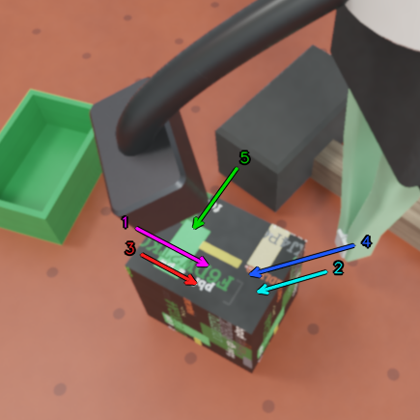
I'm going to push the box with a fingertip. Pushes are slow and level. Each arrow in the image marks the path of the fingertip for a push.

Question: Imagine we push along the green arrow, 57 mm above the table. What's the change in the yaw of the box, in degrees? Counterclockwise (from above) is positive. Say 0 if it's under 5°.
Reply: 25
